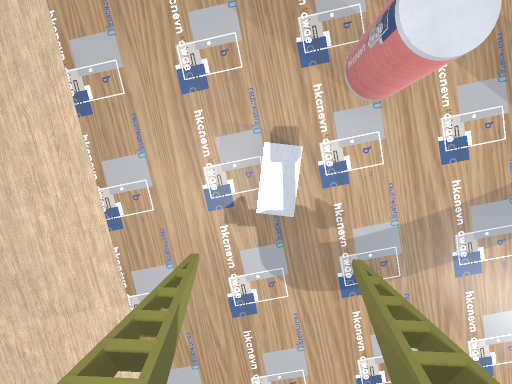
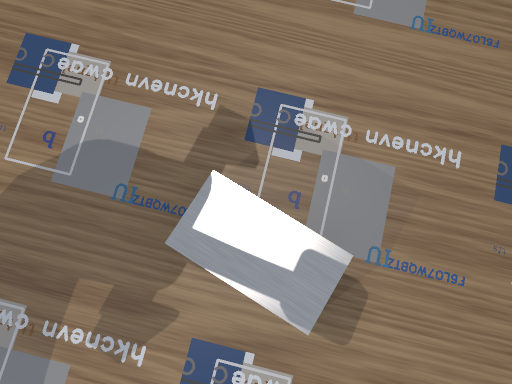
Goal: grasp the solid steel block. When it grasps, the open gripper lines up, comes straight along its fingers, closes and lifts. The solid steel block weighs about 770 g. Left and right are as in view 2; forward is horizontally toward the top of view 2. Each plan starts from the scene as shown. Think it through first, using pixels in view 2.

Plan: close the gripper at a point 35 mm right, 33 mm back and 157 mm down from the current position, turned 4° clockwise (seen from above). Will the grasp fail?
Open fingertips: [229, 331] and [312, 192]
Their height above the table: 13 mm
Way in: clear.
The fingers overlap it by 16 mm from their tips.
Width at the pads: 43 mm
Once gripped, the pads press on it head-on.
Weight: about 770 g
Center of mass: [258, 250]
The pads can hold that.
Answer: No.

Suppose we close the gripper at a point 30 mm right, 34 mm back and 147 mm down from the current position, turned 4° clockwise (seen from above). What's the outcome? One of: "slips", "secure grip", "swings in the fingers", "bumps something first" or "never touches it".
Open fingertips: [218, 337] and [305, 191]
Their height above the table: 23 mm
Way in: clear.
The fingers overlap it by 5 mm from their tips.
Width at the pads: 44 mm
Once gripped, the pads press on it head-on.
Weight: about 770 g
Center of mass: [258, 250]
The pads can hold that.
Answer: secure grip

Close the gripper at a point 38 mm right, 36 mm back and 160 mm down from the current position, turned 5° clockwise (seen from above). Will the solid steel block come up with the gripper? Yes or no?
Open fingertips: [235, 335] and [317, 198]
Their height above the table: 10 mm
Way in: clear.
The fingers overlap it by 20 mm from their tips.
Width at the pads: 43 mm
Once gripped, the pads press on it head-on.
Weight: about 770 g
Center of mass: [258, 250]
The pads can hold that.
Answer: Yes

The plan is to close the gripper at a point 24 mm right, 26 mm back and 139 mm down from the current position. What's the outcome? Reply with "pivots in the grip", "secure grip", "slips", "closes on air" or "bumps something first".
Open fingertips: [210, 325] and [290, 168]
Their height above the table: 31 mm
Way in: clear.
Between the pads: nothing. They close 4 mm short of it.
Answer: closes on air

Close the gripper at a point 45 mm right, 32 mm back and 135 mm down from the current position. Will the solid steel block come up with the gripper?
Open fingertips: [255, 340] and [334, 178]
Their height above the table: 35 mm
Way in: clear.
Between the pads: nothing. They close 8 mm short of it.
Answer: No

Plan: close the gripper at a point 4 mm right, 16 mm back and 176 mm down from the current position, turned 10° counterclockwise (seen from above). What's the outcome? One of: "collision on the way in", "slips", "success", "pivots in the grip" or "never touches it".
Open fingertips: [195, 300] and [240, 162]
Their height above the table: -6 mm
Way in: a finger hits the table at [184, 299].
Answer: collision on the way in
